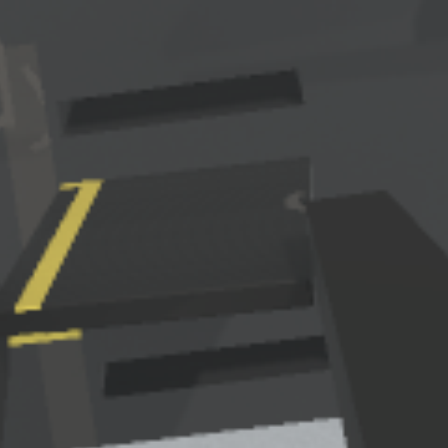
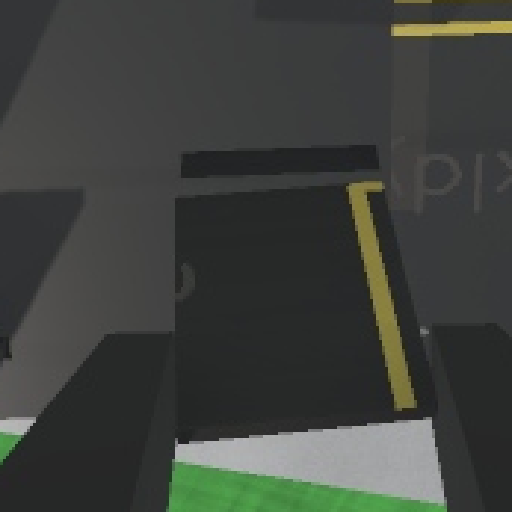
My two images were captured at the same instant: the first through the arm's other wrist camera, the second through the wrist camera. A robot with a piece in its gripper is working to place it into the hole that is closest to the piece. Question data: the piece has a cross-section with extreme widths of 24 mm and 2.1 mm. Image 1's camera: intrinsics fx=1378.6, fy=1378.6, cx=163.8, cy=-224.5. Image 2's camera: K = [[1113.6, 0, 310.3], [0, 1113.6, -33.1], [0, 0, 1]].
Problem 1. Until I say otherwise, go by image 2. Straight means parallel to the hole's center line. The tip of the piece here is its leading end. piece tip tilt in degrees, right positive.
-4
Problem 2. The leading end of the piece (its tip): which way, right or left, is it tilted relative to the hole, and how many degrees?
Left, 4°
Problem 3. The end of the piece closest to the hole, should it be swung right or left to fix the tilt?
It should be swung right.
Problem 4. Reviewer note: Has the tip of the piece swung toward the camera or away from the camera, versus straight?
The tip has swung 4° toward the camera.
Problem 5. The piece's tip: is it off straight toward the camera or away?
Toward, by 4°.
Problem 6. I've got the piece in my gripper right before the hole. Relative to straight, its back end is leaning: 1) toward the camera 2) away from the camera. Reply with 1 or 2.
2
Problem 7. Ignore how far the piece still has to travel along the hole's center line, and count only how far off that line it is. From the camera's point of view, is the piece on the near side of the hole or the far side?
The near side.
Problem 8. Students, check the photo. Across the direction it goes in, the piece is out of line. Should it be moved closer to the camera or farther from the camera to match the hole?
Farther
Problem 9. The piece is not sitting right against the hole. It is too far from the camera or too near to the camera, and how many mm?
Too near to the camera, by 4 mm.
